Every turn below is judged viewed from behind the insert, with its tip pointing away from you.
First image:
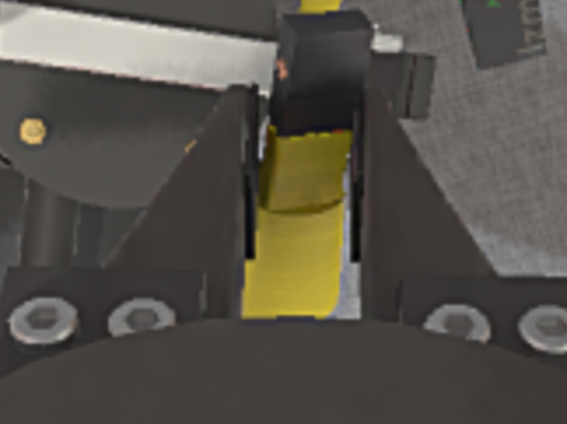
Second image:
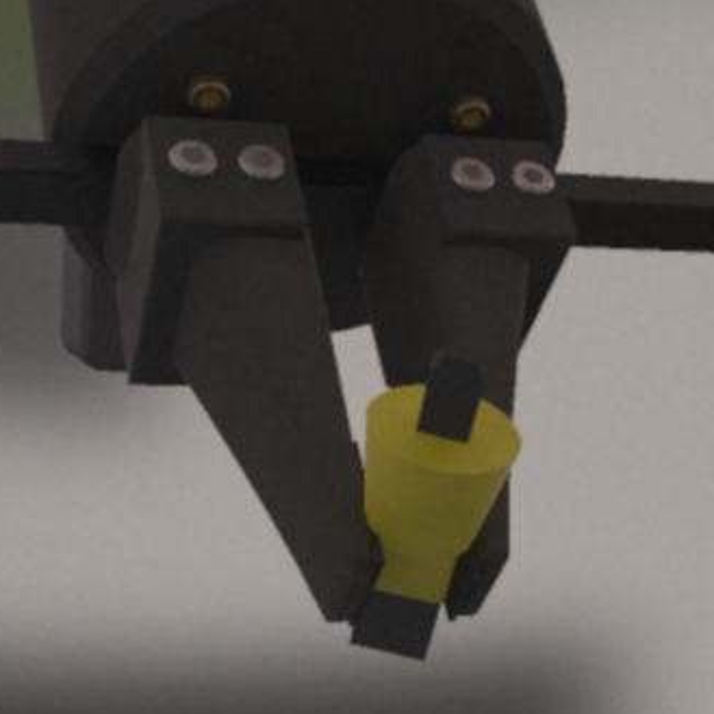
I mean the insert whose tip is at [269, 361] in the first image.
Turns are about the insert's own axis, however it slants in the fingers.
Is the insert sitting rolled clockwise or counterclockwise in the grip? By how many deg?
counterclockwise, 23°

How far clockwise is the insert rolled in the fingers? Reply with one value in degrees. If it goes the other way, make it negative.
-23

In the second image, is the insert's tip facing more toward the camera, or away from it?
toward
